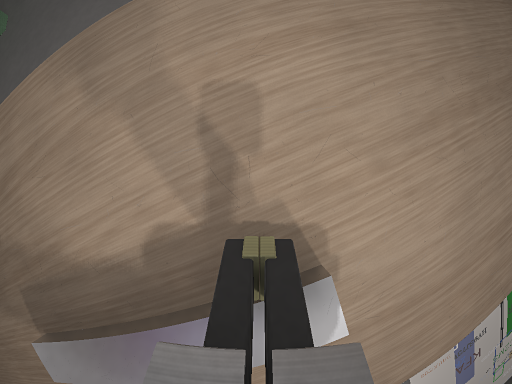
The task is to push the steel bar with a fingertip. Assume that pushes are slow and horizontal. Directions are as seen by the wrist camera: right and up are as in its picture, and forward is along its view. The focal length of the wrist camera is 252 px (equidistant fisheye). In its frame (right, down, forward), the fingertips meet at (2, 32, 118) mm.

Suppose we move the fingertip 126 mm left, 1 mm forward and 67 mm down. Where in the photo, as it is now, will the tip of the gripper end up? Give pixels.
(73, 338)

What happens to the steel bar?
It slides along with almost no turn.
